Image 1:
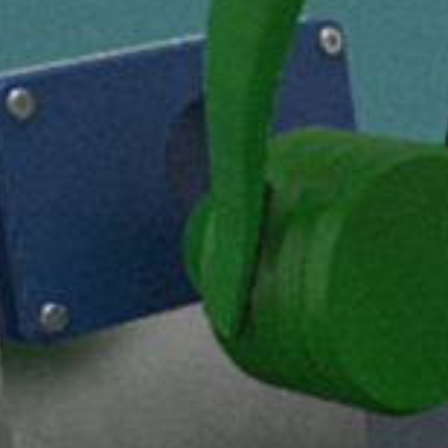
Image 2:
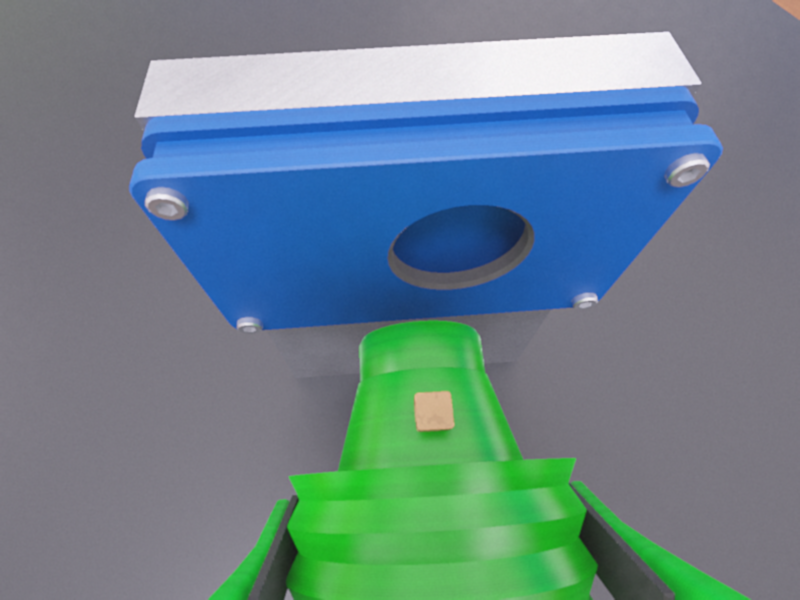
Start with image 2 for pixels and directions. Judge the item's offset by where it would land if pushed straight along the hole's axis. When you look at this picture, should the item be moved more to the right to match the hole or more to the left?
right
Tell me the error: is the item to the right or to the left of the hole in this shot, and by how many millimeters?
To the left, 11.8 millimeters
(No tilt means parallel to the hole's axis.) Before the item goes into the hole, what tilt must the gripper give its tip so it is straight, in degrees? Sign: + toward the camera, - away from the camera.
-6°
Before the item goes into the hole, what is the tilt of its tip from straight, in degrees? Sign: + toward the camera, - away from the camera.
+6°
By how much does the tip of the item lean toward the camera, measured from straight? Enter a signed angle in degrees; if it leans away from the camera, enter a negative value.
6°
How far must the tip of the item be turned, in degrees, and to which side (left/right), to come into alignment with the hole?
2 degrees, left
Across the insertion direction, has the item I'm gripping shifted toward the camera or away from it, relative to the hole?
It has shifted away from the camera.
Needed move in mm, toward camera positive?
15.9 mm
